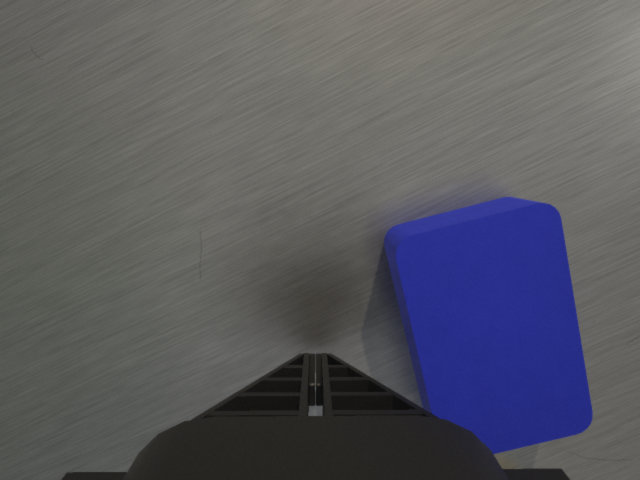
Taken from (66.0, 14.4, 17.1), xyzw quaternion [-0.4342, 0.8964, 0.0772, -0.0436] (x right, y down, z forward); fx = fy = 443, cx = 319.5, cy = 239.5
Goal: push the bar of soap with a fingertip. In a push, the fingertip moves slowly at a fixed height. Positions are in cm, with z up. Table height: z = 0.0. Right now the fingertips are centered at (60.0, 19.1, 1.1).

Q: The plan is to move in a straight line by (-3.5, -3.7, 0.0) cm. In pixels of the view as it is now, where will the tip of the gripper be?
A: (445, 374)

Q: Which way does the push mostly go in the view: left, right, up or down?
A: right

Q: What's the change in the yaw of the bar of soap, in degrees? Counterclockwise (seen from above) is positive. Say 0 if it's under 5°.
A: 22

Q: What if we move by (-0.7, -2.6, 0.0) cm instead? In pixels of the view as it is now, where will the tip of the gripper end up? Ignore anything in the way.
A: (379, 336)

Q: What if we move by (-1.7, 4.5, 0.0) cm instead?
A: (253, 459)

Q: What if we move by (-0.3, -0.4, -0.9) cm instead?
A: (327, 351)

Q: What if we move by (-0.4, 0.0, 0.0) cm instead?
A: (322, 370)

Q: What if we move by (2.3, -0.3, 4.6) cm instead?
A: (273, 370)
